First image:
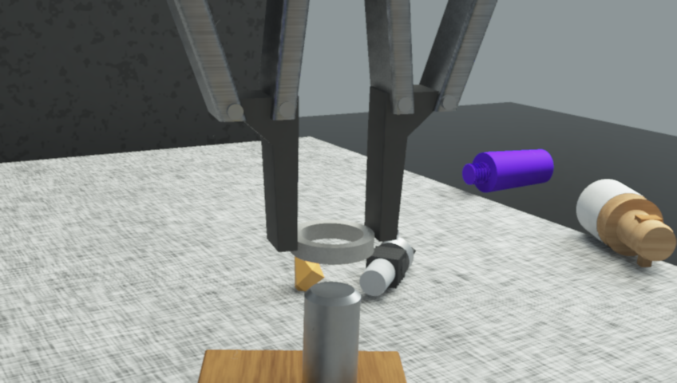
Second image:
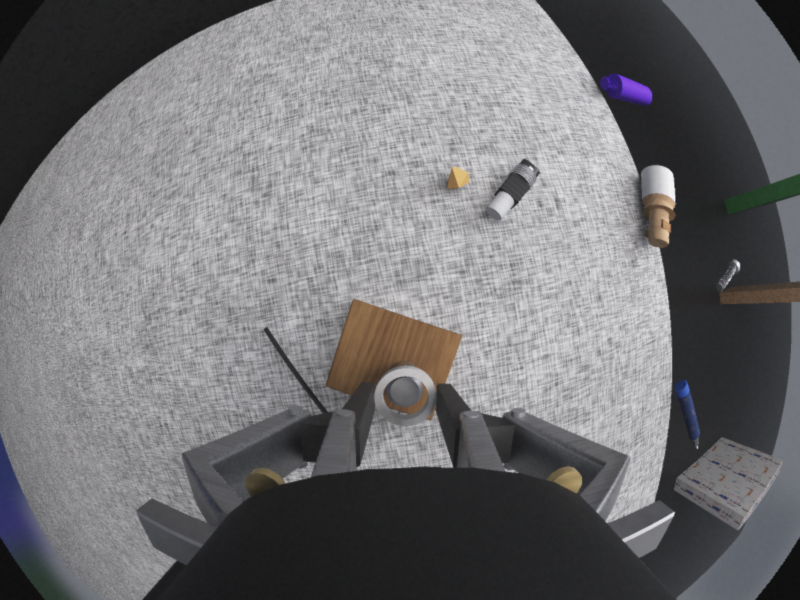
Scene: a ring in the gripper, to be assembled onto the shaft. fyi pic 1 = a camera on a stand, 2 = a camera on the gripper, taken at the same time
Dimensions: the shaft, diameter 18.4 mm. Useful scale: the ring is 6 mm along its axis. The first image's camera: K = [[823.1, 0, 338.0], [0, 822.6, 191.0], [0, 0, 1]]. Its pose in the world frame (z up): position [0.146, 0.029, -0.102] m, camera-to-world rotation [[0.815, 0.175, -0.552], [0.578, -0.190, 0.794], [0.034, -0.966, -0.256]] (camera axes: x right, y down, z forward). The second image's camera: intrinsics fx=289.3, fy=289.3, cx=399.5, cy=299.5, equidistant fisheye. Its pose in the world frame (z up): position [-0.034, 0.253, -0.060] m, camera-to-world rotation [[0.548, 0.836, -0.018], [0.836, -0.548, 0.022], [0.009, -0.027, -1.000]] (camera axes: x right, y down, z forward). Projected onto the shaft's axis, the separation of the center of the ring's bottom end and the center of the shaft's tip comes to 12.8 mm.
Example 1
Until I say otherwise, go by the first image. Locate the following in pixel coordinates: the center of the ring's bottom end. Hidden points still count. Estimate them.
(331, 249)
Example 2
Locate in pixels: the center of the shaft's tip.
(332, 289)
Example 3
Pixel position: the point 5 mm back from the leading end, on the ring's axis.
(331, 234)
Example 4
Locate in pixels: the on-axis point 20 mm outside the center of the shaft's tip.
(334, 230)
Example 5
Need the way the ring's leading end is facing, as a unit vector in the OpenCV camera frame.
[-0.03, 0.96, 0.28]
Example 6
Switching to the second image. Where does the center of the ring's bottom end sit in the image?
(405, 394)
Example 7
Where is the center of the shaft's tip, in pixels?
(404, 391)
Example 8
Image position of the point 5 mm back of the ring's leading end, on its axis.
(405, 397)
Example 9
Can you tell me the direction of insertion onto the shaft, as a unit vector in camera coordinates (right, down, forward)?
[-0.01, 0.03, 1.00]
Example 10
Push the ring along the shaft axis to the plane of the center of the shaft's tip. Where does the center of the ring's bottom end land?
(404, 386)
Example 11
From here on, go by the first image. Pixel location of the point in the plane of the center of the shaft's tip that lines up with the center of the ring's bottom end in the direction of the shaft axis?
(330, 286)
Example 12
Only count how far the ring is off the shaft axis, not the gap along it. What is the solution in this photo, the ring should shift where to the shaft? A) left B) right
B
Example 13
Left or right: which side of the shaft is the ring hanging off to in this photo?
left
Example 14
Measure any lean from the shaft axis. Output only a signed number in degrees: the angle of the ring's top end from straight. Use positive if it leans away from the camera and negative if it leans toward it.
-1.6
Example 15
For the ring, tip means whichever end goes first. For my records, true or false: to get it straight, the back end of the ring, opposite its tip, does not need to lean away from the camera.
False
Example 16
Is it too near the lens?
No
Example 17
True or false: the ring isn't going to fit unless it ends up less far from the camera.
True
